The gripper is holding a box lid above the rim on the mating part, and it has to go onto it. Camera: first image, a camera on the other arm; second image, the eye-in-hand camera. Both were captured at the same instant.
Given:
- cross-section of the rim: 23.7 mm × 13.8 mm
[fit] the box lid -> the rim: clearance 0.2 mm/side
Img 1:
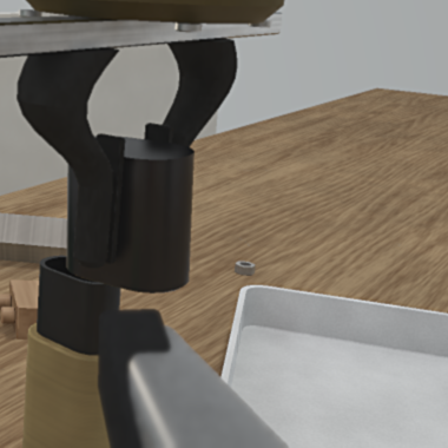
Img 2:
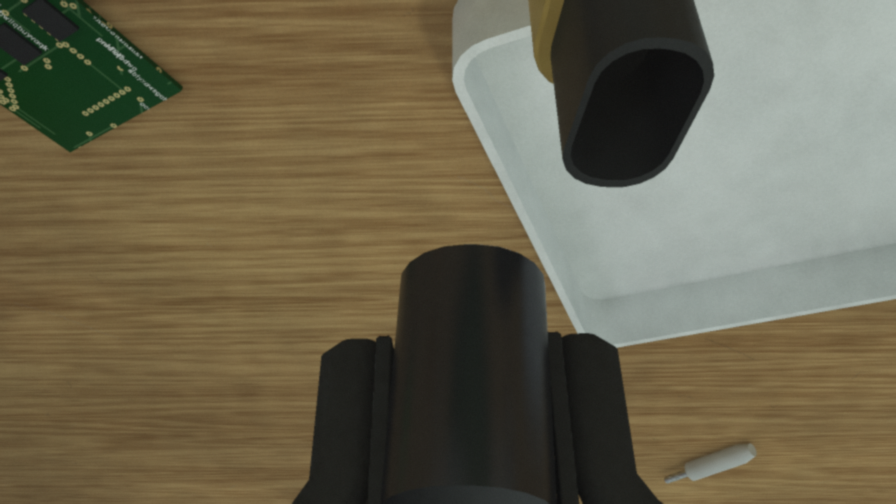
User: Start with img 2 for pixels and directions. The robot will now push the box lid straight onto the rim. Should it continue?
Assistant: No. Twist the box lid 9 degrees clockwise, as seen from its tail end. Shift the box lid 22.1 mm right and 21.7 mm to the near side. Then guide it straight on.
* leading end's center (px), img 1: (126, 273)
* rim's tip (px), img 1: (79, 269)
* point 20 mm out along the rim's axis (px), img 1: (84, 196)
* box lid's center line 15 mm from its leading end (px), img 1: (128, 210)
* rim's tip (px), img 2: (633, 120)
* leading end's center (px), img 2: (472, 308)
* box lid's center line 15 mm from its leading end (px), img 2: (470, 409)
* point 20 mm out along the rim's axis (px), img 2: (661, 261)
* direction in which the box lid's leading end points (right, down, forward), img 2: [0.04, -0.80, 0.61]
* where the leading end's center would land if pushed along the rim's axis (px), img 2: (471, 247)
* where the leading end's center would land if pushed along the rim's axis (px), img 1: (123, 314)
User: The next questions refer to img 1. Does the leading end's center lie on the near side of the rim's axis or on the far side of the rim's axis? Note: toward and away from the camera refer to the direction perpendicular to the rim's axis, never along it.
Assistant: near side
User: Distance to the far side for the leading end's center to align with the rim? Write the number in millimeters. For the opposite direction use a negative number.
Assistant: 28.8
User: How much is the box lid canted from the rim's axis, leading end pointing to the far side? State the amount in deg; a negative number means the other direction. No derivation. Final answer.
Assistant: 1
